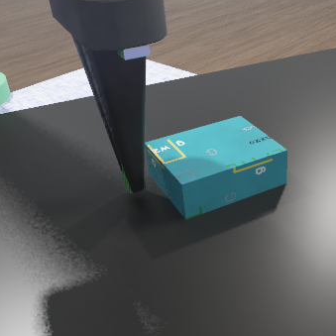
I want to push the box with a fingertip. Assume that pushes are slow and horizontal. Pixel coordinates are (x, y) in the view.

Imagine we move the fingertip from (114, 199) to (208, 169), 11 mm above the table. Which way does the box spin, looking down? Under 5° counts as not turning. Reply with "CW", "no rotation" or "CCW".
no rotation
